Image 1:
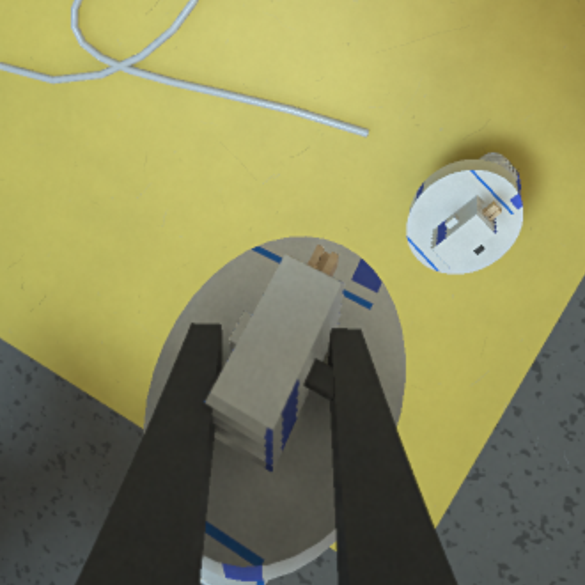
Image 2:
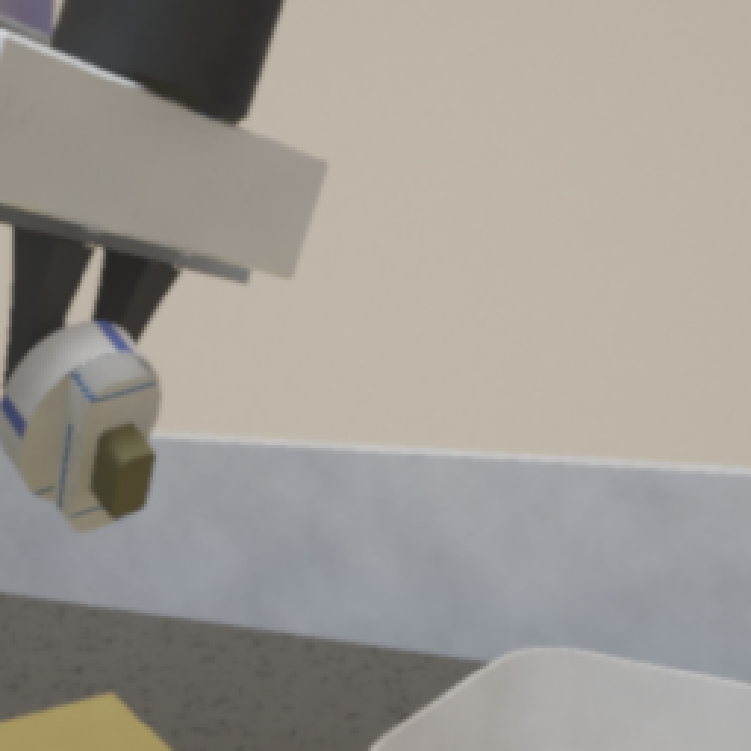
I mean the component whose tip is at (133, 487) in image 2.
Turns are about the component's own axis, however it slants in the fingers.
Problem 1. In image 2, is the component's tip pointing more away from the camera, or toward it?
toward
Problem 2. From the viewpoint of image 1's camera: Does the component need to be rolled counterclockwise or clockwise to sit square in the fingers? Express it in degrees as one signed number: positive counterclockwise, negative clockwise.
26
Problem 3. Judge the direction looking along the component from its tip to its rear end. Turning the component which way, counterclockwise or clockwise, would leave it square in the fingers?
clockwise
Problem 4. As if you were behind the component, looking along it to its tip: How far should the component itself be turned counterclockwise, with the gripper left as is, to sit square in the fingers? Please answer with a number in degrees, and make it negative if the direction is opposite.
26
